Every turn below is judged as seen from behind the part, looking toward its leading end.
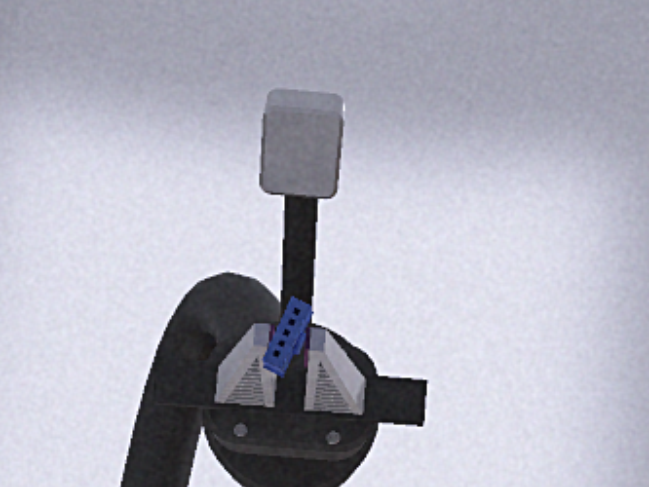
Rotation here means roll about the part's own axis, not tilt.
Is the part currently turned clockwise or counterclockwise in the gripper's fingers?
counterclockwise

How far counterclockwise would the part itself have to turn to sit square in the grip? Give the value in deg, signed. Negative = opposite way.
-21
